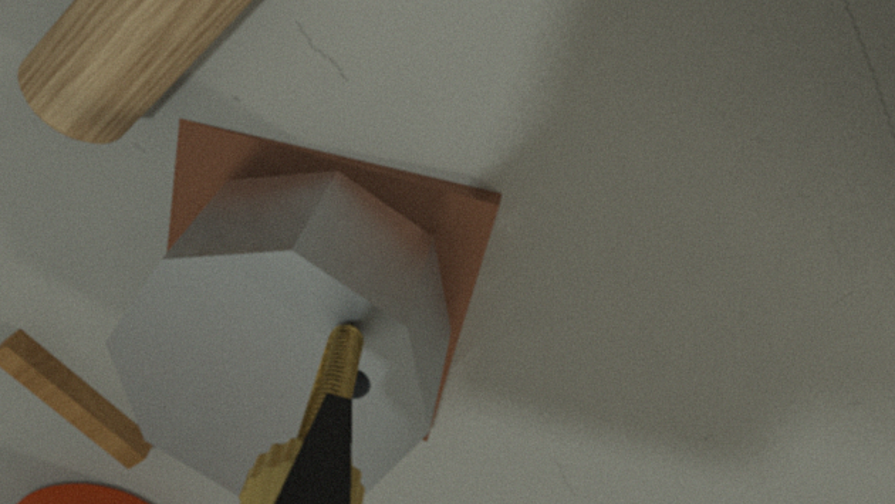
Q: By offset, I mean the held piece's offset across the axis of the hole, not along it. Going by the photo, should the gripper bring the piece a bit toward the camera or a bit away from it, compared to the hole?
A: A bit away from the camera, 12.9 mm.

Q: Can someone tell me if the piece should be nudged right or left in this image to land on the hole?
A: It should be nudged right.

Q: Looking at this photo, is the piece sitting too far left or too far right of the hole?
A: It's sitting too far left.

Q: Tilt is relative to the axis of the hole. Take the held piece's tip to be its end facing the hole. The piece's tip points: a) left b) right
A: a

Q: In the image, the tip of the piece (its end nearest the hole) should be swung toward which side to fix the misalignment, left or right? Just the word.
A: right

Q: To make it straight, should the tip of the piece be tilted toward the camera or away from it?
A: The tip should be tilted 10.9° toward the camera.
